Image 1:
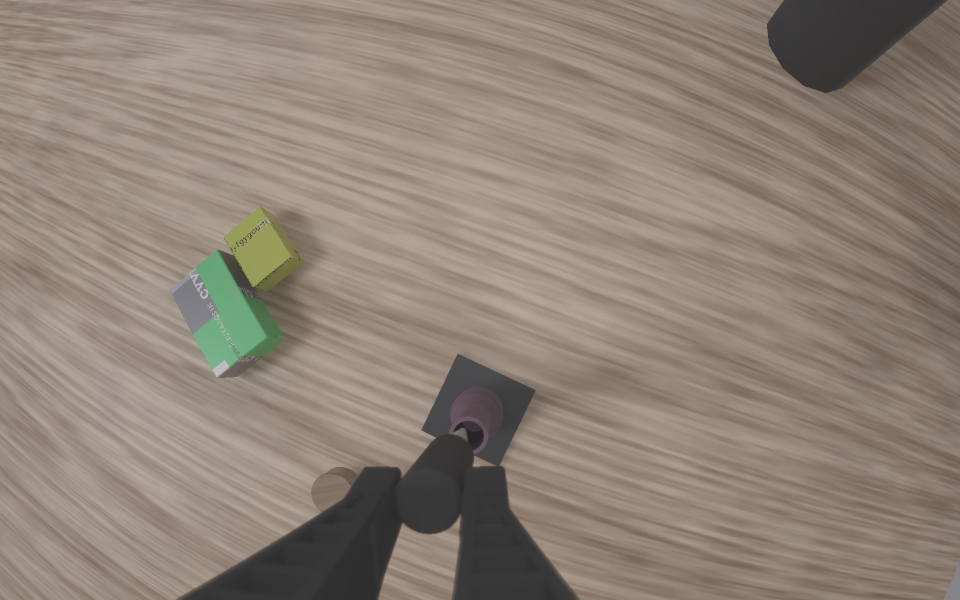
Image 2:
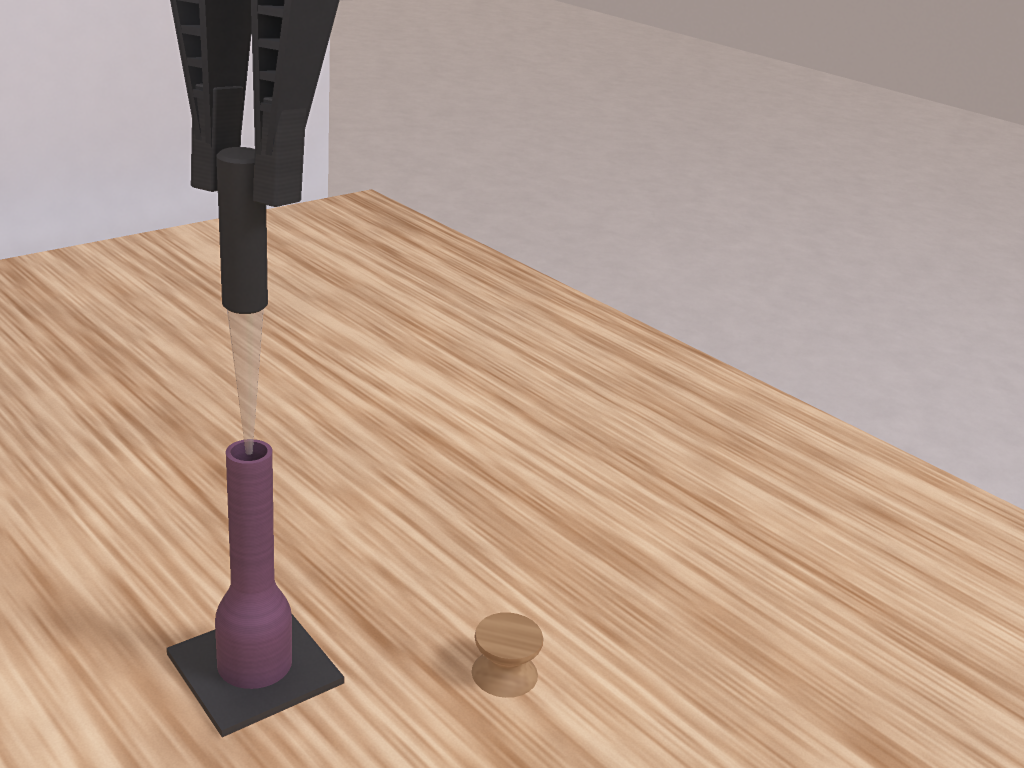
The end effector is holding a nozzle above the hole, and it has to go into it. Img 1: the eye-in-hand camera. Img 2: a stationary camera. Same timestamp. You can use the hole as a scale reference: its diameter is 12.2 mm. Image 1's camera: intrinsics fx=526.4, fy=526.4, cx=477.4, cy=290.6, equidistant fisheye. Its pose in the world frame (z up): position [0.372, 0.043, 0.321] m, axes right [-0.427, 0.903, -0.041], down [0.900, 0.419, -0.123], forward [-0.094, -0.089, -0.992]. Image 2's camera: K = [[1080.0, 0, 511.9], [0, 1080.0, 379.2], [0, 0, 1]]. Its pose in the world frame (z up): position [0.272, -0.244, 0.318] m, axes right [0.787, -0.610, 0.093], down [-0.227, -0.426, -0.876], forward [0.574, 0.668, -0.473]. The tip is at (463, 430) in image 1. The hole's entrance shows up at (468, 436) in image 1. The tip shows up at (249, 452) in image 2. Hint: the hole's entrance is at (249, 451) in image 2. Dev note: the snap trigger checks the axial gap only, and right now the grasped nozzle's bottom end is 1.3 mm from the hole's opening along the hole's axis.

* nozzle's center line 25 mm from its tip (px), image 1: (458, 440)
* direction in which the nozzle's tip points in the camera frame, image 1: [0.04, 0.12, 0.99]
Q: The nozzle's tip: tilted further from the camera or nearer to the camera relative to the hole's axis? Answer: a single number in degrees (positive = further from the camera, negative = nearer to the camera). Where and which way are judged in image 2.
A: 0
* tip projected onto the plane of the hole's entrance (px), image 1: (463, 430)
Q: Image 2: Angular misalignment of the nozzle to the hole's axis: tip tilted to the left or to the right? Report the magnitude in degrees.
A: 0°
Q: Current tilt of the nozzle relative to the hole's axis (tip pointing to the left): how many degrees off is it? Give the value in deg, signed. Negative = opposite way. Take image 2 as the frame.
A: 0
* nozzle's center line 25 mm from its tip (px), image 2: (247, 387)
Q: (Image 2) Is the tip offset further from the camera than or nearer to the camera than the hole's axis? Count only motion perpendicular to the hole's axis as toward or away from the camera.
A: nearer
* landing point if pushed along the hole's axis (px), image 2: (249, 455)
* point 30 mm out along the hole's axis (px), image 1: (462, 449)
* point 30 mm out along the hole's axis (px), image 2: (247, 373)
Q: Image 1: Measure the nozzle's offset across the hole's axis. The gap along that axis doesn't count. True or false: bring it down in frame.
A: True
